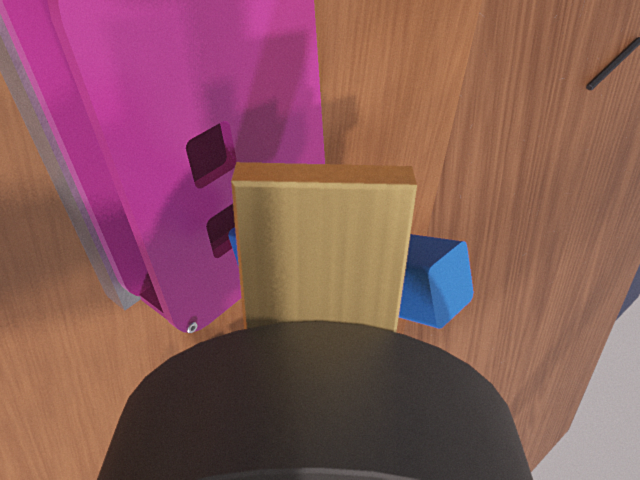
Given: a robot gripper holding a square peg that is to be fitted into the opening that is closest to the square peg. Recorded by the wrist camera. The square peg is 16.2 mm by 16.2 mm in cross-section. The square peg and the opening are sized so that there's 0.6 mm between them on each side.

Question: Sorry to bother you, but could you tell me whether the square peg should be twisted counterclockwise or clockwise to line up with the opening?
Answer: Counterclockwise
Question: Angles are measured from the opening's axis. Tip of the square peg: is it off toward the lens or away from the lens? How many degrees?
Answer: Away from the lens, 16°
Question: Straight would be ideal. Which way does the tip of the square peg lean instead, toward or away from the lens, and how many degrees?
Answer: Away from the lens, 16°
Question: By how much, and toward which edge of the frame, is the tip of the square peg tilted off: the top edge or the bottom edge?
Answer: 11° toward the bottom edge
